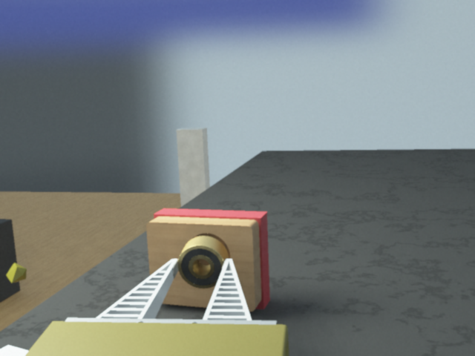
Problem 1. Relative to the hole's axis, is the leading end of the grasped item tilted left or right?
left
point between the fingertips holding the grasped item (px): (202, 263)
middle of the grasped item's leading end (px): (205, 257)
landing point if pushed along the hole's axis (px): (209, 253)
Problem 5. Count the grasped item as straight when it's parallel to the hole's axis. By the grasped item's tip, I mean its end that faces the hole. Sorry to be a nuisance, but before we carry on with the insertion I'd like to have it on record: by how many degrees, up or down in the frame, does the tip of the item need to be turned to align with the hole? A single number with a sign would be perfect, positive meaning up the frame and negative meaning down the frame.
-7°
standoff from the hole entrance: 10.5 mm
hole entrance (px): (208, 255)
